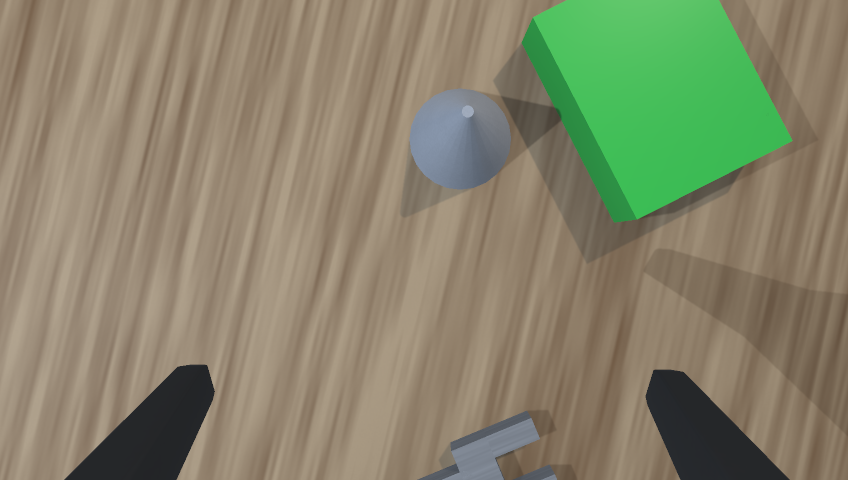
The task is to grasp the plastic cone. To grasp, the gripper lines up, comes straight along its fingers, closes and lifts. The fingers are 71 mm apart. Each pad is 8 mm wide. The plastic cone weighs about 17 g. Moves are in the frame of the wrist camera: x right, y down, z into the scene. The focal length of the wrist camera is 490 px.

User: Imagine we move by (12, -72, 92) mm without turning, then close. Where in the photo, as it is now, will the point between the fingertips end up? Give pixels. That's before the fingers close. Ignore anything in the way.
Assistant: (459, 99)

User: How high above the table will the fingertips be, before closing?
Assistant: 26 mm

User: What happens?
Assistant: It slips out of the fingers as they lift.

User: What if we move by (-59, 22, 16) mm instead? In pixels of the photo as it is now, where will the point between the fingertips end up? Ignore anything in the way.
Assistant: (126, 473)

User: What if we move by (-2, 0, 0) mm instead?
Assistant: (419, 381)

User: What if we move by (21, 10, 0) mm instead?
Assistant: (556, 440)

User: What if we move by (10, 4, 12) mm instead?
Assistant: (482, 382)

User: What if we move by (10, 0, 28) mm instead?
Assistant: (475, 342)

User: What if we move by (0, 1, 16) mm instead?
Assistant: (430, 360)

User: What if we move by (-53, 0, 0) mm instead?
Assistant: (104, 381)
